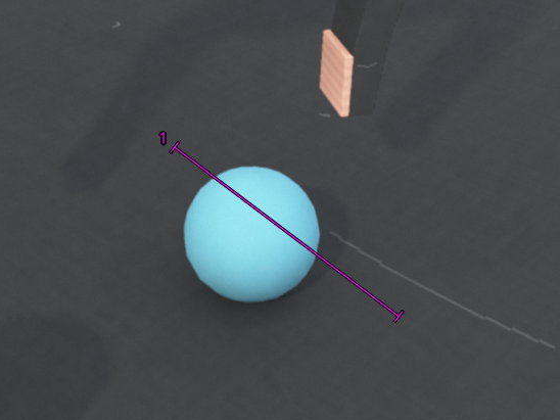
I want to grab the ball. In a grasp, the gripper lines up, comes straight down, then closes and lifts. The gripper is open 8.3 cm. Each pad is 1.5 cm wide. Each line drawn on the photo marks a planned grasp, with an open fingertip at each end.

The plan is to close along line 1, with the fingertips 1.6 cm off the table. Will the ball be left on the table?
No.
